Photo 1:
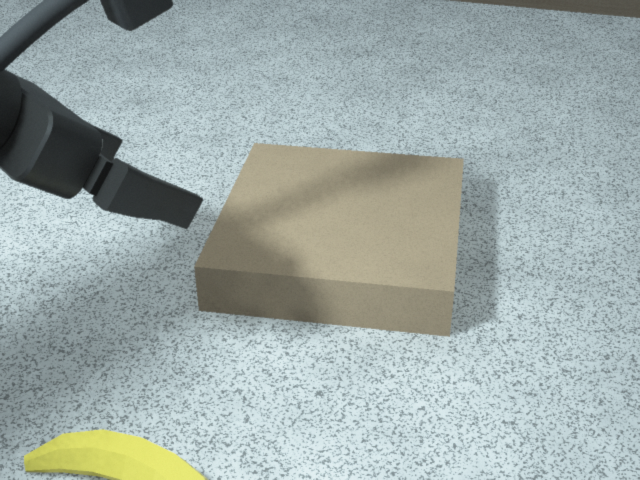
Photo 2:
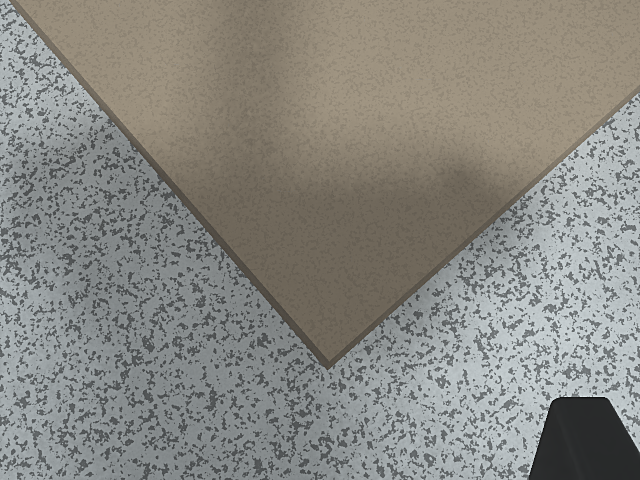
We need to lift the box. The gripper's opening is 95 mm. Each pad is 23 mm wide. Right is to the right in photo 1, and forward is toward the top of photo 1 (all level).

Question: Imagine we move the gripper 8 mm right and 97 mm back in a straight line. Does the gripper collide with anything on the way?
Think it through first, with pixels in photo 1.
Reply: Path of the gripper's tip: [149, 180] to [137, 263]
Height above the table: 116 mm to 116 mm
Nothing is in the way.
Answer: No.
